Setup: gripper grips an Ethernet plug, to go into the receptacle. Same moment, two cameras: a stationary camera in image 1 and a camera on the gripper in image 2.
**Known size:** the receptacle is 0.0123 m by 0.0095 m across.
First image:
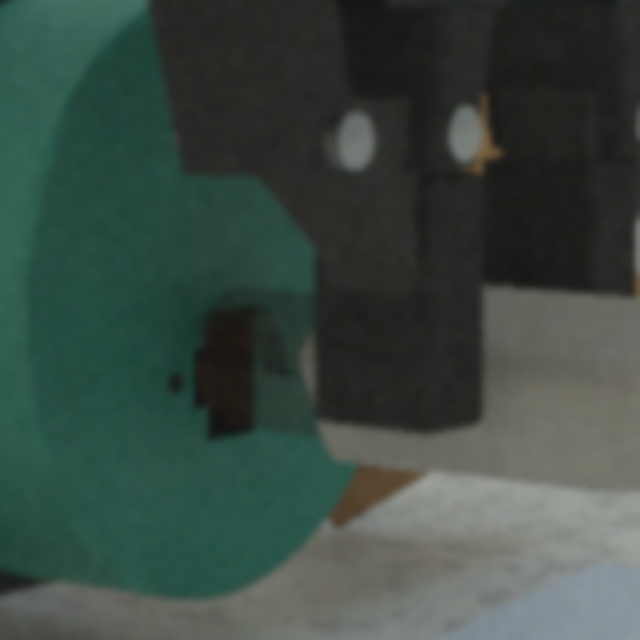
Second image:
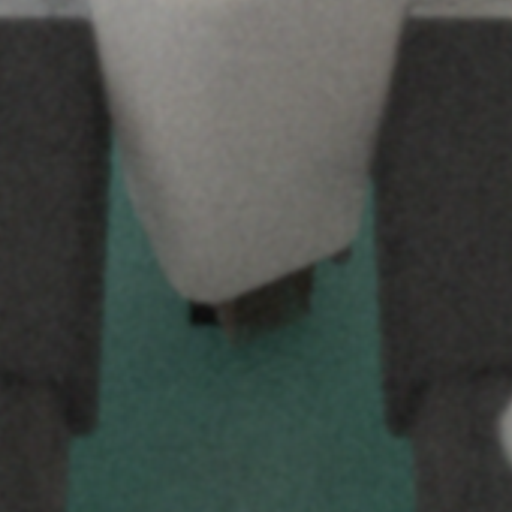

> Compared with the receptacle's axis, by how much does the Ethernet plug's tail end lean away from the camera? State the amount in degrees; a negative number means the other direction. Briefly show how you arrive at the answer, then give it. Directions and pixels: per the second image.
Tip at (241, 272)
30 mm back along its center line: (241, 94)
If it were straight, that would be at (227, 95)
The difference has a component of 0.9 px closer to the camera
At about 14.3 px/mm, that's 0.9 / 14.3 = 0.1 mm
Its tail end leans asin(0.1 / 30) = 0° that way
Answer: 0
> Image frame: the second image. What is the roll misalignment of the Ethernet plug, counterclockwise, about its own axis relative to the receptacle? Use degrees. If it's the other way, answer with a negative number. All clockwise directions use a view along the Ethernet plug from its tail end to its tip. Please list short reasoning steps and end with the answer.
Across its tip, its midline runs from (191, 293) to (290, 251)
Matched to the receptacle, that would run from (187, 272) to (295, 272)
So it's rolled about 25° counterclockwise
Answer: 25
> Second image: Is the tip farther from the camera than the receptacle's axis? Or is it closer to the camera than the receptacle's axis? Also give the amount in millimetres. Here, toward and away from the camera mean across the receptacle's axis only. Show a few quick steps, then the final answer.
The second image: tip at (241, 272), receptacle at (234, 254)
The first image: tip at (230, 356), receptacle at (231, 373)
Let g be the gap along the axis, d the offset away from the second image's camera, and s the offset to the right in the second image
s ≈ 0.5 mm
In the second image it looks -1.5 mm out along the axis: 0.37 g + 0.93 d - 0.01 s = -1.5
In the first image it looks -0.3 mm out along the axis: 0.79 g + 0.15 d - 0.6 s = -0.3
Solving: g = 0.3 mm, d = -1.7 mm
Answer: closer, 1.7 mm
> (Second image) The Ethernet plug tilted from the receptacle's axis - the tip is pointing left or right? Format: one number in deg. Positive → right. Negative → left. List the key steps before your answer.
Tip at (241, 272)
30 mm back along its center line: (241, 94)
If it were straight, that would be at (227, 95)
The difference has a component of 13.3 px right
At about 16.31 px/mm, that's 13.3 / 16.31 = 0.8 mm
Its tail end leans asin(0.8 / 30) = 2° that way, so its tip points left
Answer: -2
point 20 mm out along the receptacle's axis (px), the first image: (402, 390)
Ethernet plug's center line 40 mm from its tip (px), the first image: (581, 391)
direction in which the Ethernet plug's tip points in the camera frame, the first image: [-0.80, -0.04, 0.60]
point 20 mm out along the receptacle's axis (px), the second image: (224, 145)
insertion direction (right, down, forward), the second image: [0.03, 0.46, 0.89]
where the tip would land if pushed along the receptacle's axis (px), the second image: (241, 273)
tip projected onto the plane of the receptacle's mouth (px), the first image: (227, 355)
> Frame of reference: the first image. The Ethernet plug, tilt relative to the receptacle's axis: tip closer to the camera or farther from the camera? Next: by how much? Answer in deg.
farther, 2°
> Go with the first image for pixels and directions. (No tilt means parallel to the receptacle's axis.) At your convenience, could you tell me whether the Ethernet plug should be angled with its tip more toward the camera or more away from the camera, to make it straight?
Toward
